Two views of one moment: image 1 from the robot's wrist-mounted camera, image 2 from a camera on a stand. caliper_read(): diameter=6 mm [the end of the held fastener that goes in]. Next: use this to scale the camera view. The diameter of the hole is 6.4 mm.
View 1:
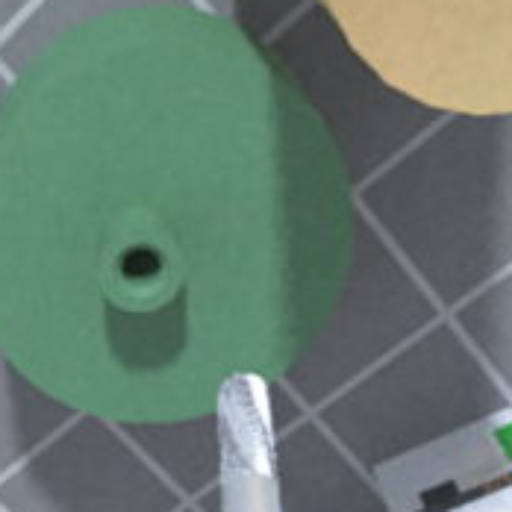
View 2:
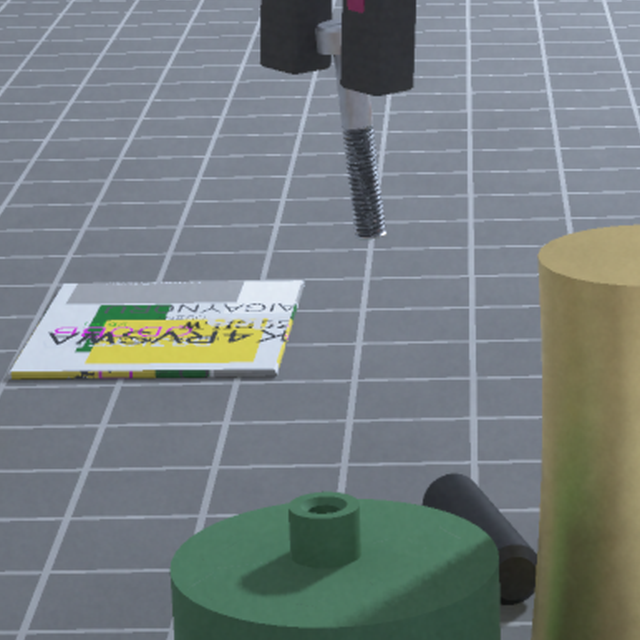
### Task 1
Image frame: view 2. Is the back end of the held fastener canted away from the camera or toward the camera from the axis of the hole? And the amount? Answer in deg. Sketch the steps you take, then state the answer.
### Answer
Tip at [370, 235]
20 mm back along its center line: [358, 130]
If it were straight, that would be at [367, 130]
The difference has a component of 0.4 px away from the camera
At about 1.26 px/mm, that's 0.4 / 1.26 = 0.3 mm
Its back end leans asin(0.3 / 20) = 1° that way, so its tip points toward the camera
Answer: Away, 1°
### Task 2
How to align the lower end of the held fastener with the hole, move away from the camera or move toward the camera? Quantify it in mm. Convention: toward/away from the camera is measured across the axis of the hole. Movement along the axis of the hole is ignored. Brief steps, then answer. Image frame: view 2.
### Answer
View 2: tip at [370, 235], hole at [323, 504]
View 1: tip at [242, 394], hole at [141, 271]
Let g be the gap along the axis, d the offset away from view 2's camera, and s the offset to the right in view 2
s ≈ 10.7 mm
In view 2 it looks 49.5 mm out along the axis: 0.93 g + 0.37 d = 49.5
In view 1 it looks 15.8 mm out along the axis: 0.36 g - 0.74 d - 0.56 s = 15.8
Solving: g = 54.4 mm, d = -3.0 mm
Answer: Away, 3.0 mm
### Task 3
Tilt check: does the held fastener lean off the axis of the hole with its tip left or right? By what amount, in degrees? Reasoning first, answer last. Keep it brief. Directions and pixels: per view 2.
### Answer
Tip at [370, 235]
20 mm back along its center line: [358, 130]
If it were straight, that would be at [367, 130]
The difference has a component of 8.6 px left
At about 5.45 px/mm, that's 8.6 / 5.45 = 1.6 mm
Its back end leans asin(1.6 / 20) = 5° that way, so its tip points right
Answer: Right, 5°
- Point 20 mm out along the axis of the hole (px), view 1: [147, 322]
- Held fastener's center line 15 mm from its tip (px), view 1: [247, 462]
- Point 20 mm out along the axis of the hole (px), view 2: [319, 407]
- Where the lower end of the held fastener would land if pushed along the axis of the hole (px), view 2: [379, 508]
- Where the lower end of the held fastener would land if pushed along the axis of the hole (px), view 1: [204, 235]
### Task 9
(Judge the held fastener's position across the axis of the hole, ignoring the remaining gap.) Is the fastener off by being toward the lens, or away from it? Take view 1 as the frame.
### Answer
Toward the lens, 3.4 mm.
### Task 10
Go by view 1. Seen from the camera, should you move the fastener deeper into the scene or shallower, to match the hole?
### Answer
Deeper
